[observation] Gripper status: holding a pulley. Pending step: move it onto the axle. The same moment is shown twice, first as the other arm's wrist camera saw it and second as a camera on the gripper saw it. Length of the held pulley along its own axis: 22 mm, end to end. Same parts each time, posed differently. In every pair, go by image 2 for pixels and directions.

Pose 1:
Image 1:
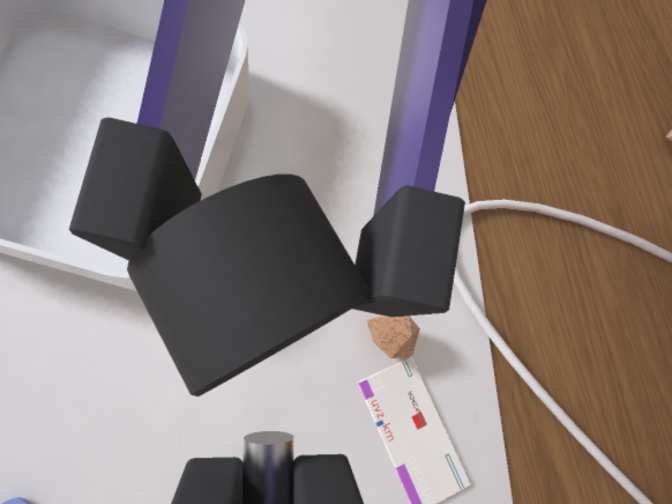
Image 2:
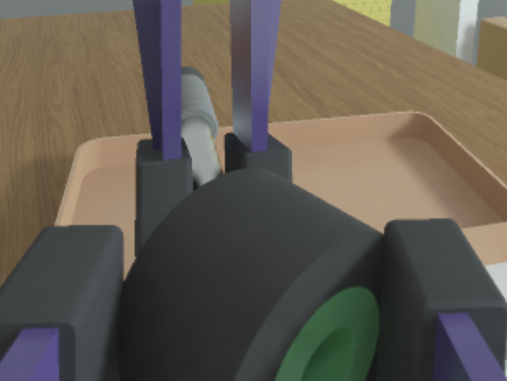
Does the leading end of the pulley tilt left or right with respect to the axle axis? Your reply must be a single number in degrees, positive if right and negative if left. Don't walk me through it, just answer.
-28
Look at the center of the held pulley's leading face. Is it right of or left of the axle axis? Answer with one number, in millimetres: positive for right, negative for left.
-1.2
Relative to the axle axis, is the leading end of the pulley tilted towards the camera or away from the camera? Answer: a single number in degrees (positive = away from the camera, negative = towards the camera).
-8
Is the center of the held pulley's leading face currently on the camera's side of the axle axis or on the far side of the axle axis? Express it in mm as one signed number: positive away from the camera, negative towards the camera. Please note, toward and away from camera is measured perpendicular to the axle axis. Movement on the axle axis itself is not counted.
-7.5
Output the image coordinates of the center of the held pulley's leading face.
[217, 278]
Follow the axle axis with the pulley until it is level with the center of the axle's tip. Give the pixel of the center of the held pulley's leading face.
[205, 219]

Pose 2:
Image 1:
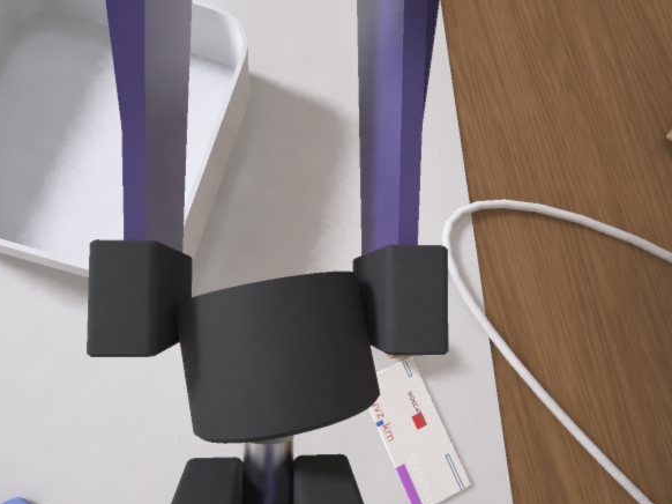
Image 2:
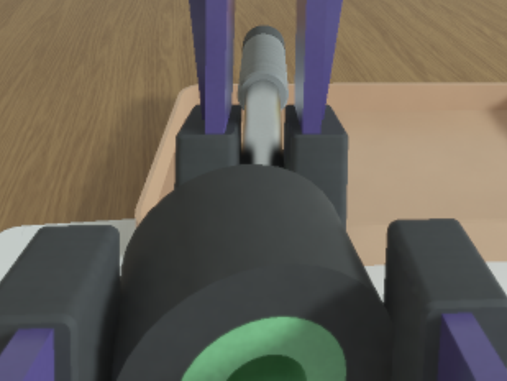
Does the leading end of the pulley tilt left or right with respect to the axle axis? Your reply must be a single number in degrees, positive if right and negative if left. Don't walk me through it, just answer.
-11
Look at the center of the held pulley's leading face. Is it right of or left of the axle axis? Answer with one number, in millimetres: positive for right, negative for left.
-3.5
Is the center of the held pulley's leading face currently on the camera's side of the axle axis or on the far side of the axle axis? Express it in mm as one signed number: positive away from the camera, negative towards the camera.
-0.3
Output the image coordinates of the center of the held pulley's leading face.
[236, 262]
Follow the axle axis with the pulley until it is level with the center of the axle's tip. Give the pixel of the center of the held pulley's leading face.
[238, 243]

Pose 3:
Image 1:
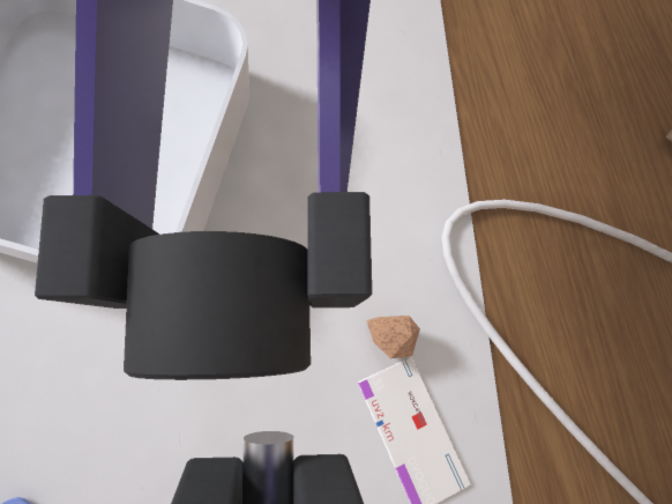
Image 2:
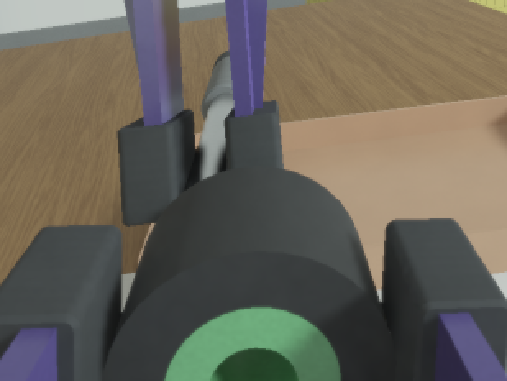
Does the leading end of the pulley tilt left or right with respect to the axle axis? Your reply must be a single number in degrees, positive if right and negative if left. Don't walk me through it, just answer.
-1
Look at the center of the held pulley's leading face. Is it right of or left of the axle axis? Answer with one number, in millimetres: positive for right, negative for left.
8.9
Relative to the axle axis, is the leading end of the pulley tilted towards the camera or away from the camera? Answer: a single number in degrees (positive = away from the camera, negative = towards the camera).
0
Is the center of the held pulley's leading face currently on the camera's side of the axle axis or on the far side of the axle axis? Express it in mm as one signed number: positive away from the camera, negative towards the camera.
0.2
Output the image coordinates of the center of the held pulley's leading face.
[254, 268]
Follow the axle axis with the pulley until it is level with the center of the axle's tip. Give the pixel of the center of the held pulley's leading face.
[255, 226]

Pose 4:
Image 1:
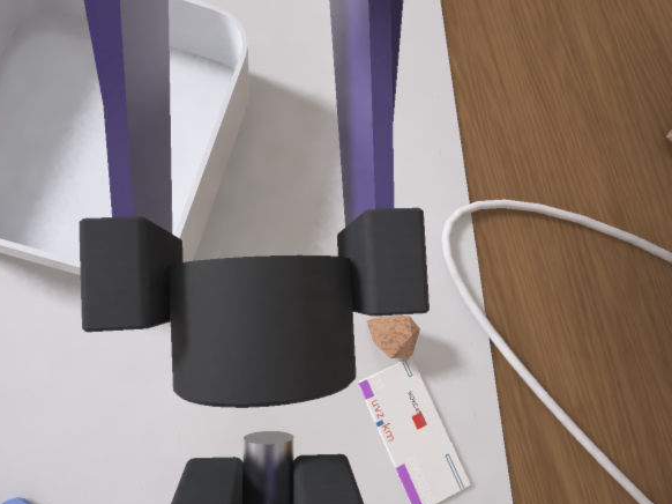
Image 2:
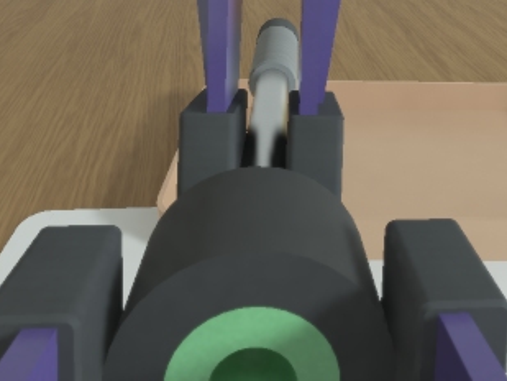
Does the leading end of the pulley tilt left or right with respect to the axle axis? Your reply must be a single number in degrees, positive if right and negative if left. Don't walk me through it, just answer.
-3
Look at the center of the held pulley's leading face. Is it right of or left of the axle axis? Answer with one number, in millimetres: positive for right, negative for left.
0.6
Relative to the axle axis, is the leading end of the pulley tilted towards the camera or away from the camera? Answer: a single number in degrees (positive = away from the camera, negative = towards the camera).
6
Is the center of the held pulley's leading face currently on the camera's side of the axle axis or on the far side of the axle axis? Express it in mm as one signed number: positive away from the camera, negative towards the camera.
2.0
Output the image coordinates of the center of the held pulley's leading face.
[255, 268]
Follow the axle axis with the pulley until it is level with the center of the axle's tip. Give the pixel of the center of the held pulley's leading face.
[259, 229]
